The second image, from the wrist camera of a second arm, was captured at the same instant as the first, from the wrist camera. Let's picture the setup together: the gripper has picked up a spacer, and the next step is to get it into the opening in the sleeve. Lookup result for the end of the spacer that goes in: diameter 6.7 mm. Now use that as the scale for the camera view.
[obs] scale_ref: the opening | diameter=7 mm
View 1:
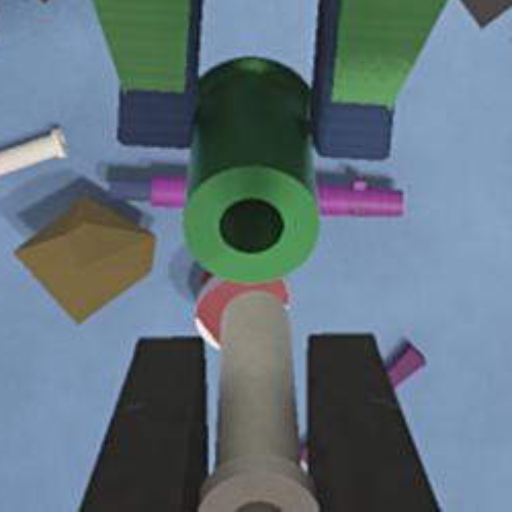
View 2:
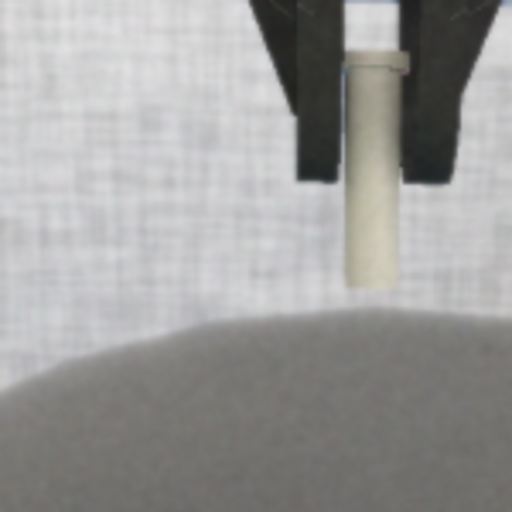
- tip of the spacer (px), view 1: (255, 322)
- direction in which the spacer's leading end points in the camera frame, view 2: [-0.01, 1.00, 0.07]
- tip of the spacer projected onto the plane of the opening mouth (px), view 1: (254, 249)
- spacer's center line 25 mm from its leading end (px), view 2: (373, 80)
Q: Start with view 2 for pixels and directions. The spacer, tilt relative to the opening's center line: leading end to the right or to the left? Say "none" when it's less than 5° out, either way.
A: none
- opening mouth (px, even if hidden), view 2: (375, 384)
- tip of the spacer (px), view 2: (370, 287)
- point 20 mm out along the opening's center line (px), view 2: (375, 217)
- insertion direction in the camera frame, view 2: [0.00, 0.99, -0.10]
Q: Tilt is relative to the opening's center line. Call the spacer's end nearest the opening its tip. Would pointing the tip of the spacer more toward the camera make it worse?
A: No
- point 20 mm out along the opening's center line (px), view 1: (252, 356)
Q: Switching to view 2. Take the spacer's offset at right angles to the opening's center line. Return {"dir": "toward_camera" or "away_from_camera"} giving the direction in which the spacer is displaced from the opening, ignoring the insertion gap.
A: {"dir": "away_from_camera"}
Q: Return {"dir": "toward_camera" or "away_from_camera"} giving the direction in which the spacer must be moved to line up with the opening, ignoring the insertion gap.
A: {"dir": "toward_camera"}
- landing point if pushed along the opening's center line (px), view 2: (370, 385)
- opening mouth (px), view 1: (251, 226)
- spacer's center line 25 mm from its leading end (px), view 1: (258, 499)
